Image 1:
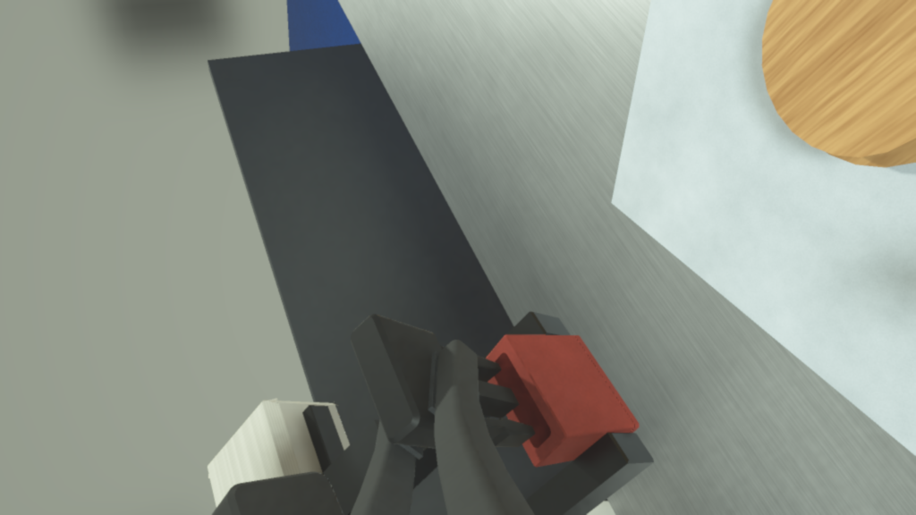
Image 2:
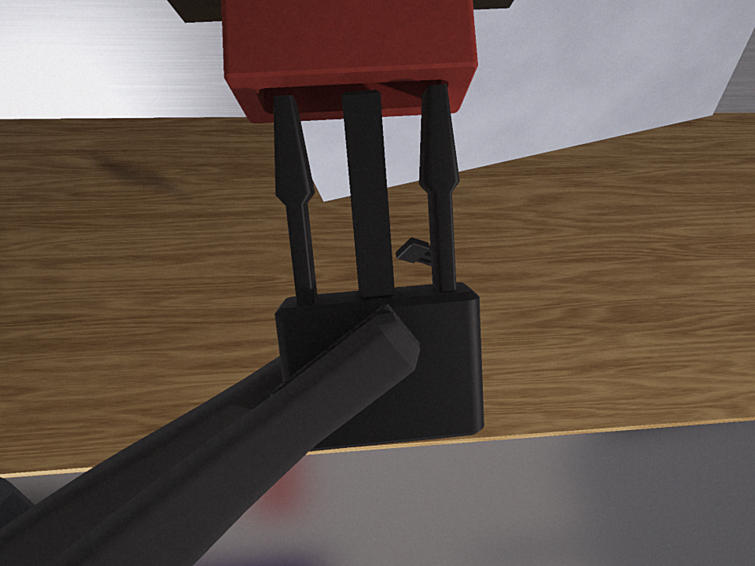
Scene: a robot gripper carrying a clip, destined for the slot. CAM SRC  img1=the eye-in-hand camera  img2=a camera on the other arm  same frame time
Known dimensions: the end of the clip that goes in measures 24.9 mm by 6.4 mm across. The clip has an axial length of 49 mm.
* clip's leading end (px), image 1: (507, 403)
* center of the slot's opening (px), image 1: (519, 398)
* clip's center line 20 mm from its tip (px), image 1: (462, 393)
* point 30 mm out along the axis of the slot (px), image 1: (429, 406)
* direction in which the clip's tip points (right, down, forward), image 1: [0.59, 0.29, 0.75]
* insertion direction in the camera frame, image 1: [0.75, 0.08, 0.65]
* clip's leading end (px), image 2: (360, 95)
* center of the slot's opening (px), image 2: (353, 97)
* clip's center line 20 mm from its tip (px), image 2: (372, 243)
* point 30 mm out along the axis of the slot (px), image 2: (366, 309)
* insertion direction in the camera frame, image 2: [-0.06, -0.99, 0.09]
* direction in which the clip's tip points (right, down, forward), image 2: [-0.08, -0.98, -0.19]
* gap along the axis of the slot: 0.13 cm
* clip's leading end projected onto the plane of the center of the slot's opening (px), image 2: (359, 85)
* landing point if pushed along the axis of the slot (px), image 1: (511, 403)
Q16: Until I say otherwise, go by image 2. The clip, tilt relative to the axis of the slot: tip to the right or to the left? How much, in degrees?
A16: 1° left
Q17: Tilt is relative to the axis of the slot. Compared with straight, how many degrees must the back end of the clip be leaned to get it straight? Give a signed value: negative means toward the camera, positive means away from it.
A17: -16°
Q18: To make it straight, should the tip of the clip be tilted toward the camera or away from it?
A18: The tip should be tilted 16° away from the camera.
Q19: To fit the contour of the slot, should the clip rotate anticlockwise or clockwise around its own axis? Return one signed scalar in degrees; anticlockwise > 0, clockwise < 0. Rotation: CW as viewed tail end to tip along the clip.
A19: 1
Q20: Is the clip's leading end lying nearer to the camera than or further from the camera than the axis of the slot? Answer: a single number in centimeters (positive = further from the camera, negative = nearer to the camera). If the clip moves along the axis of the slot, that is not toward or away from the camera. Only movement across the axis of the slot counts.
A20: -0.33
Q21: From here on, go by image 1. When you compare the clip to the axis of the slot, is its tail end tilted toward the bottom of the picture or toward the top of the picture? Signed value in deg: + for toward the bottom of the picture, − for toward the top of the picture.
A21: -10
